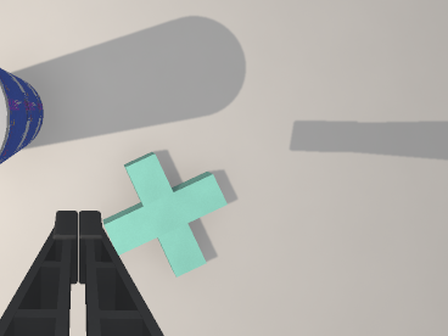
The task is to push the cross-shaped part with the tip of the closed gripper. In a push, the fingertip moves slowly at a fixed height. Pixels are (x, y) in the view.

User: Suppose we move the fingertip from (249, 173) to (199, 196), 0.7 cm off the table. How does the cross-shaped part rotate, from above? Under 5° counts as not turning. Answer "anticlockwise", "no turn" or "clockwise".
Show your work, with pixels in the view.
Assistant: In the view, it goes mostly left.
The center of mass is at (163, 212).
The push's line passes through the center of mass.
Pushing left, through the center of mass, slides it with almost no turn.
Answer: no turn
